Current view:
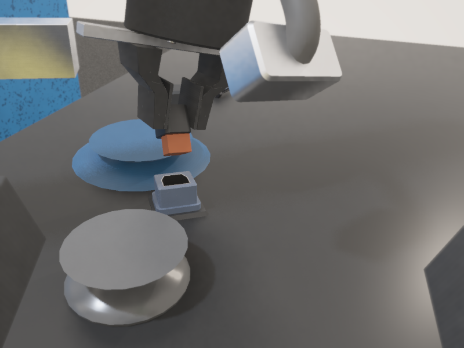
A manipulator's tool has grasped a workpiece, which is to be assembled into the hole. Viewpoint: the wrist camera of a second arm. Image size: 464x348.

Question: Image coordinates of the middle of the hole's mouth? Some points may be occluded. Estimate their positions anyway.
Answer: (174, 179)
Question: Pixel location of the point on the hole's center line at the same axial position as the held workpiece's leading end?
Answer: (173, 160)
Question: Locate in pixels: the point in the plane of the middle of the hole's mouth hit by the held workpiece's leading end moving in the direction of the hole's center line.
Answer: (176, 172)
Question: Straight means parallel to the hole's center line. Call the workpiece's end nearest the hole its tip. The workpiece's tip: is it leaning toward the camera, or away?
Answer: toward
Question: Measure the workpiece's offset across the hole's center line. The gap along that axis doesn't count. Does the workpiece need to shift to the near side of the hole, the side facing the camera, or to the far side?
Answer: near
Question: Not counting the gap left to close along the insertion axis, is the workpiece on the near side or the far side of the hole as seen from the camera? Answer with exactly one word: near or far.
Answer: far
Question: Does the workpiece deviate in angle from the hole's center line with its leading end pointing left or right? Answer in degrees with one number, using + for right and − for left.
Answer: 4.9
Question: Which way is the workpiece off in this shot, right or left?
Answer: It's off to the right.
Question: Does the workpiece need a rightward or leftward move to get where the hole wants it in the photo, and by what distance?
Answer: Leftward, 1.4 mm
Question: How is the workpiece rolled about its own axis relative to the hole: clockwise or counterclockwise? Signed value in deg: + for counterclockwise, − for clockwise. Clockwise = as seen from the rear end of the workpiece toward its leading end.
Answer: 16.8
